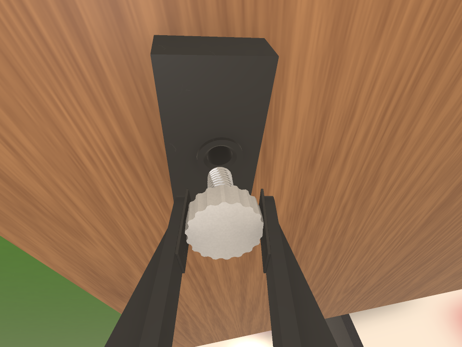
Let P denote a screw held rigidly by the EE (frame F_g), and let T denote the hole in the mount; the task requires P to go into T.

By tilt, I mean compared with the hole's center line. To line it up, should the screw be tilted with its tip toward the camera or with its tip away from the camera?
Tilt it 14° with its tip toward the camera.
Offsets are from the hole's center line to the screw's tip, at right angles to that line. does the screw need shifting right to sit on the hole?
yes
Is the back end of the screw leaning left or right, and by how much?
Left, 2°
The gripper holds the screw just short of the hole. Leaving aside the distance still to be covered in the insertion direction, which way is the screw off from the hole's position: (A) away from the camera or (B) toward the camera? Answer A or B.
A
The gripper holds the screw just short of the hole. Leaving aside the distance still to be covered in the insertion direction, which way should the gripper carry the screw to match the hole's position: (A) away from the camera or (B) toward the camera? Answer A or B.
B
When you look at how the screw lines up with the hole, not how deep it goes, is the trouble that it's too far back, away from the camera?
Yes
